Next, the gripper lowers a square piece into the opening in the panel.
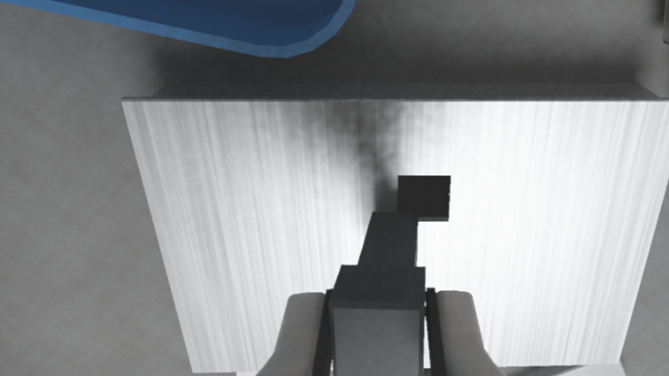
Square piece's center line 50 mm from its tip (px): (378,335)
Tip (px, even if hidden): (395,232)
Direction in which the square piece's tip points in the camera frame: [0.03, -0.39, 0.92]
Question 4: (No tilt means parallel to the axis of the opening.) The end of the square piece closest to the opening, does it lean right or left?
It leans right.
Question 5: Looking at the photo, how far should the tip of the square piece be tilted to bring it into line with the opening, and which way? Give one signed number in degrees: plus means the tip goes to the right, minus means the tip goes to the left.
-4°
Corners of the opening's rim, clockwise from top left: (397,175), (451,174), (449,221), (397,222)
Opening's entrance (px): (424,199)
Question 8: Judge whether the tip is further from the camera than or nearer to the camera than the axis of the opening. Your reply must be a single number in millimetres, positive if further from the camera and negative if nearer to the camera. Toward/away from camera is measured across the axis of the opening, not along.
8
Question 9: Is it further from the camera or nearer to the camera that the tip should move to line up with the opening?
Nearer
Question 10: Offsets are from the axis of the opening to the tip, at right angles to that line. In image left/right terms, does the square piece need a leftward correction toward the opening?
No
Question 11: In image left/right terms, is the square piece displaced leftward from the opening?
Yes
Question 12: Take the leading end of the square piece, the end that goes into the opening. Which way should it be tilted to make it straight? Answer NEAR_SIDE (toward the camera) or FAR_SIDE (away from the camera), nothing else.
NEAR_SIDE
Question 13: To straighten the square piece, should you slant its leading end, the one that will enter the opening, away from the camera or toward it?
toward
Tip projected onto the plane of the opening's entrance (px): (395,227)
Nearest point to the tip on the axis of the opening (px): (424,203)
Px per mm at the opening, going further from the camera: 3.2
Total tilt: 8°
